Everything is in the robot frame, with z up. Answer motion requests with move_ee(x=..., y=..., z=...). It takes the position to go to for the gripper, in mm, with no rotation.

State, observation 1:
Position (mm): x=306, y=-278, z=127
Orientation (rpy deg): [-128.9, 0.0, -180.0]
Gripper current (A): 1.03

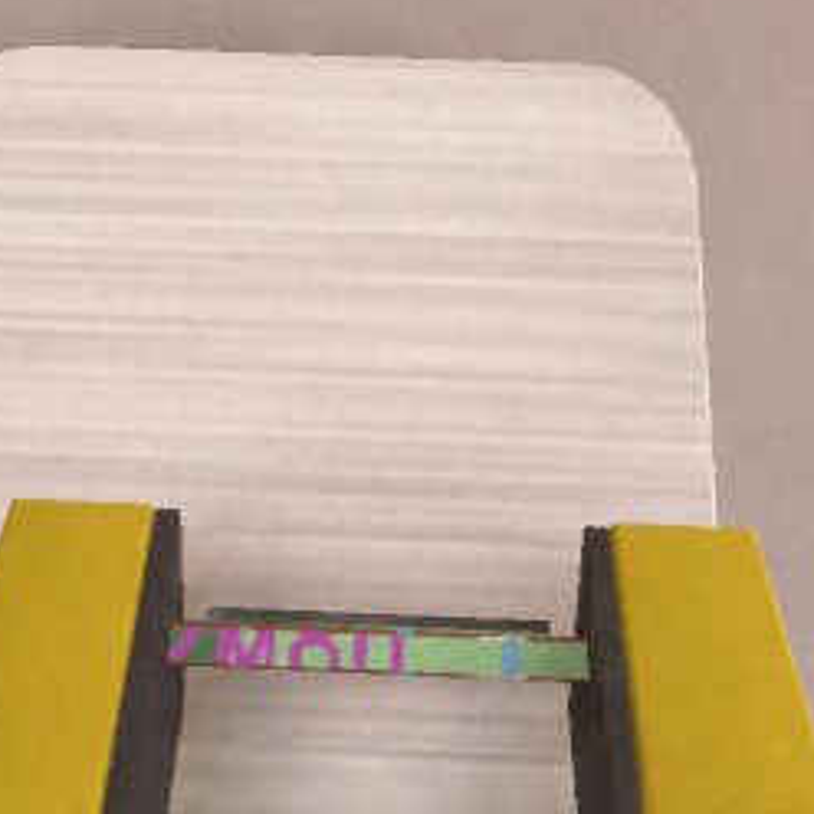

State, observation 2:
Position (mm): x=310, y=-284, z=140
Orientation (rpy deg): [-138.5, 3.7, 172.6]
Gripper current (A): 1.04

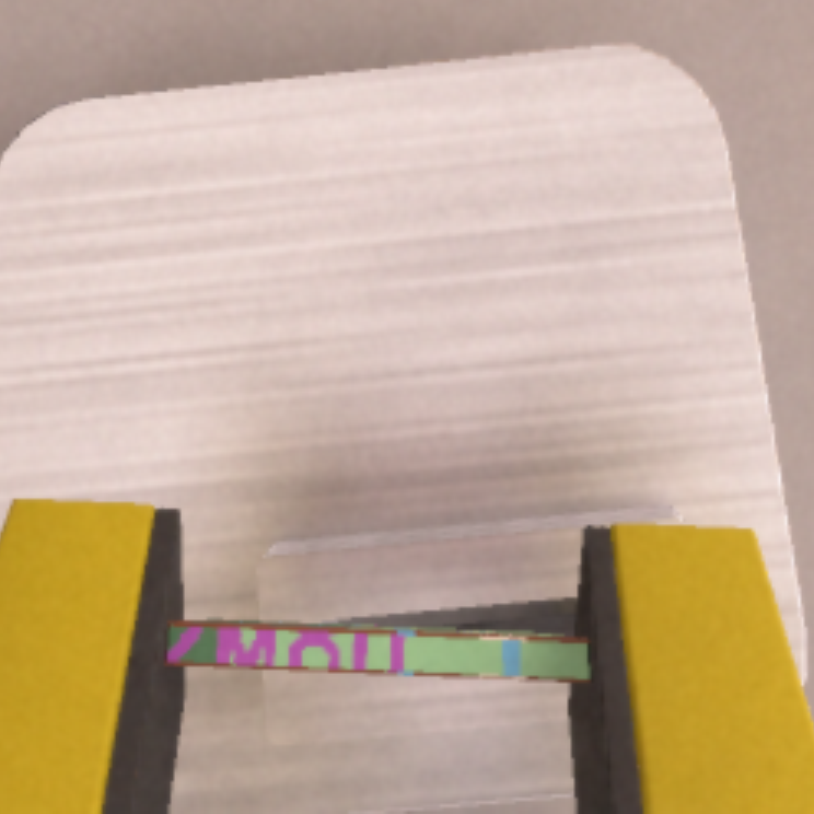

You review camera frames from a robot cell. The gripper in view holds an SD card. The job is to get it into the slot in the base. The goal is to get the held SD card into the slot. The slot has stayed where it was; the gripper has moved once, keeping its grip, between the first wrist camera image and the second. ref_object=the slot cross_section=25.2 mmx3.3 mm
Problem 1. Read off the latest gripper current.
1.04 A
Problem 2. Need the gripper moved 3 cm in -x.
move_ee(x=280, y=-284, z=140)
